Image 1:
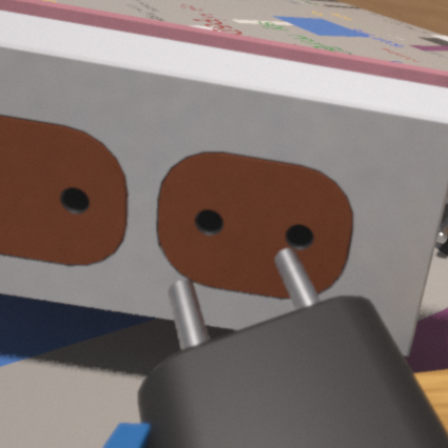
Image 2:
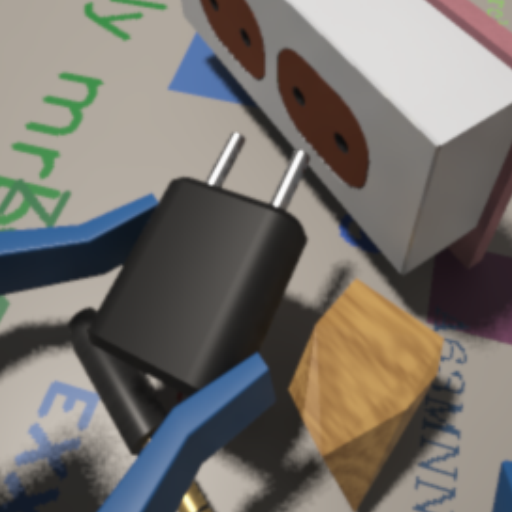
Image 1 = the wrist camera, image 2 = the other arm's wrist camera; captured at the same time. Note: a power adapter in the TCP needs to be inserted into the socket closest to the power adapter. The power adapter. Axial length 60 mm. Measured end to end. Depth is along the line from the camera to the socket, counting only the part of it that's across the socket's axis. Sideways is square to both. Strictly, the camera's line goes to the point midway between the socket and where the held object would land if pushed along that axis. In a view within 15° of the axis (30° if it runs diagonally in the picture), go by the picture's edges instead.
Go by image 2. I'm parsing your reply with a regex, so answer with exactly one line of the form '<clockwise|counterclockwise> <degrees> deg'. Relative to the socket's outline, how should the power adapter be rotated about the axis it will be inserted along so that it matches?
clockwise 9 deg
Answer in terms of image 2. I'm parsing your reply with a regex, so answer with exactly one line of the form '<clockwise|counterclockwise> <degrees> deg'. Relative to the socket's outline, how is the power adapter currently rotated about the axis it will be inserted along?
counterclockwise 9 deg
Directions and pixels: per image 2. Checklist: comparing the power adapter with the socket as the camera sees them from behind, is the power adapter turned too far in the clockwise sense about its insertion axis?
No
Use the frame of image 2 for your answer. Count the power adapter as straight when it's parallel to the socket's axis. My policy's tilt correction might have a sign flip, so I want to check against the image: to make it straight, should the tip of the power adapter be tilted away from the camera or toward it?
The tip should be tilted toward the camera.
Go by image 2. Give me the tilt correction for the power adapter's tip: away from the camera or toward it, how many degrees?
Toward the camera, 7°
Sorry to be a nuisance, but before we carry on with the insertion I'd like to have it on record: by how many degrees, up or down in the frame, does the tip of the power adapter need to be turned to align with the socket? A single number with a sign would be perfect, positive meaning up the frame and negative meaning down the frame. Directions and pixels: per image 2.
-32°
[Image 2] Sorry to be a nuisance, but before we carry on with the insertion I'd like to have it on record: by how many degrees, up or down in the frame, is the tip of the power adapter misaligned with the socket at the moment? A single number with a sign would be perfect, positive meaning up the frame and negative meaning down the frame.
+32°
